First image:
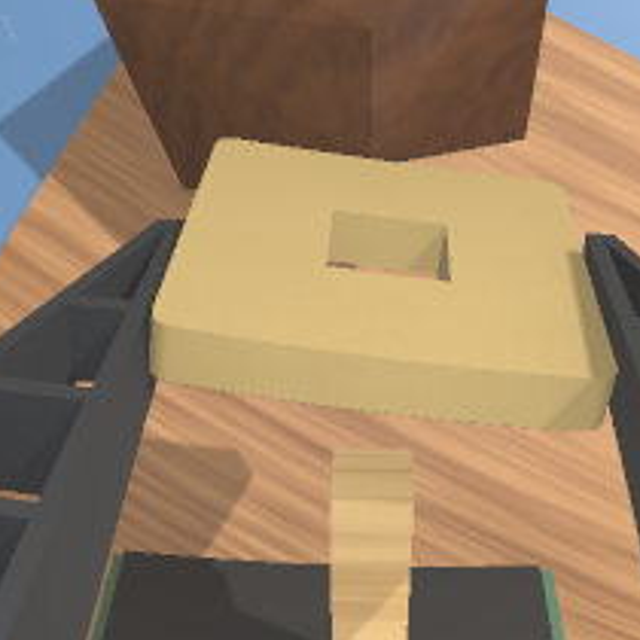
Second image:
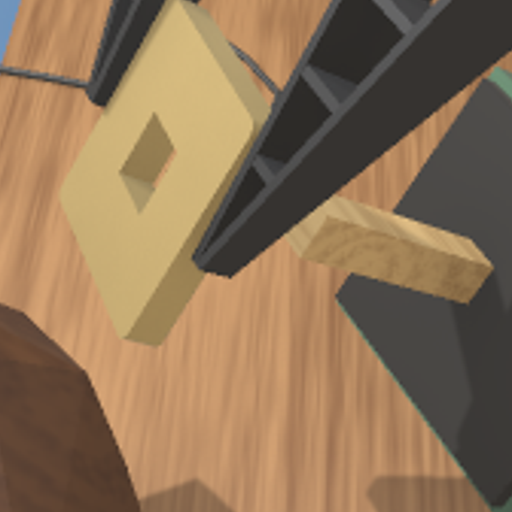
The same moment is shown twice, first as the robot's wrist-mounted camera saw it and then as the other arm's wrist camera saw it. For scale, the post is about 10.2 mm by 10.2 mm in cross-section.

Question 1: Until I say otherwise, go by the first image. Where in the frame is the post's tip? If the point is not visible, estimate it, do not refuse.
(372, 474)
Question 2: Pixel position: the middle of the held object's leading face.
(380, 296)
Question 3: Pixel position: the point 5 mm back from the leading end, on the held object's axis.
(386, 258)
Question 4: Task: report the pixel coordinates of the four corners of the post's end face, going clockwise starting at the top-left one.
(333, 448), (411, 450), (414, 501), (330, 499)
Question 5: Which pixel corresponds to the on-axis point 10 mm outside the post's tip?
(374, 414)
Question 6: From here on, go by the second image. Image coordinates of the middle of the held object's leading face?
(181, 175)
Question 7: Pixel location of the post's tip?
(301, 221)
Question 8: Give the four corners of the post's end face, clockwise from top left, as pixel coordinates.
(303, 184), (327, 215), (299, 258), (276, 226)
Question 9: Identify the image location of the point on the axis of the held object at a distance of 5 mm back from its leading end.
(156, 166)
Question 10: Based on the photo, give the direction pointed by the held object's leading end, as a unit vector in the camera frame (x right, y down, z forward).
[0.69, 0.18, 0.70]
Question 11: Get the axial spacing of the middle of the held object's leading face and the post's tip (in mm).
29 mm
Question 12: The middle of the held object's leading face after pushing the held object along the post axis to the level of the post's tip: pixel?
(305, 213)
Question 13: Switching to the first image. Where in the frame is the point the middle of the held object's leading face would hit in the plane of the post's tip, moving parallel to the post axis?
(375, 482)
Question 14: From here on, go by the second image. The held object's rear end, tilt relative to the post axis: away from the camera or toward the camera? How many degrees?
Away, 6.1 degrees
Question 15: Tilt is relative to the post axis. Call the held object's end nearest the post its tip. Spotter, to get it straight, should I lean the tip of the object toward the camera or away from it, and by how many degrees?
Away from the camera, 6.1°
